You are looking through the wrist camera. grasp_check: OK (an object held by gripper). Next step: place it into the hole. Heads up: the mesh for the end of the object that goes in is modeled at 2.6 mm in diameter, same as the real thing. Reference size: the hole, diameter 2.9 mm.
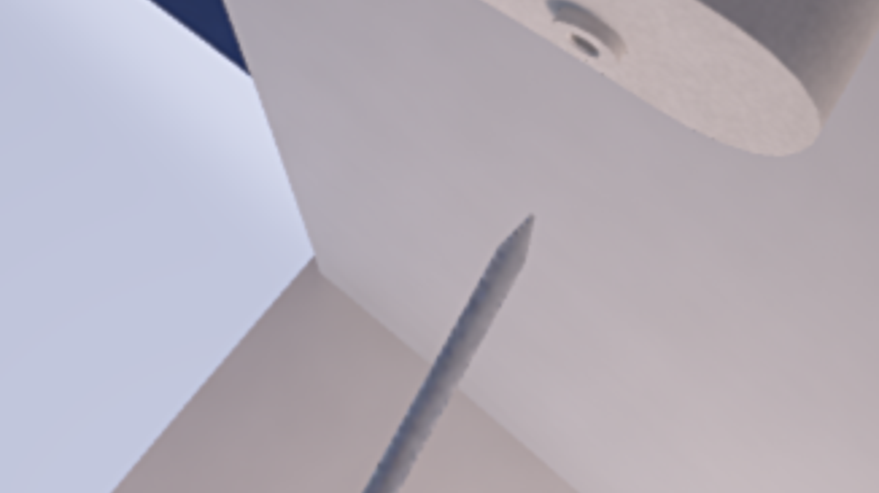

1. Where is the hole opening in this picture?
(583, 45)
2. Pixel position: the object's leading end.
(533, 215)
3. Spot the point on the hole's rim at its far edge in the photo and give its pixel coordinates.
(580, 50)
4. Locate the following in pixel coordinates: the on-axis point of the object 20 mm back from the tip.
(417, 424)
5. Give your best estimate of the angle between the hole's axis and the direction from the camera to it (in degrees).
70°
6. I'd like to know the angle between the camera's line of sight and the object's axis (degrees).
74°
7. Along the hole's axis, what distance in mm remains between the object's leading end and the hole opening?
17 mm
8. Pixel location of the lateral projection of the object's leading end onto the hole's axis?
(485, 201)
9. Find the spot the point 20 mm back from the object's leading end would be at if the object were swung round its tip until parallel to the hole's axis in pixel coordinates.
(406, 419)
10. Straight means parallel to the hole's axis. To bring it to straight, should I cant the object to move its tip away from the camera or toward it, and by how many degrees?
Tip toward the camera, 3°
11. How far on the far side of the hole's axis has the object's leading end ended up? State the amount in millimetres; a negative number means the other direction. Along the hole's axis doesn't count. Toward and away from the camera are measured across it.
-5
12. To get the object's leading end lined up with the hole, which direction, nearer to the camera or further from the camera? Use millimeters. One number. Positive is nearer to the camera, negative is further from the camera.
-5
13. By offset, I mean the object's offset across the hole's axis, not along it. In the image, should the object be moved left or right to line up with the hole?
Left
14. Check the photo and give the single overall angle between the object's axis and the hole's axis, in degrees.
4°
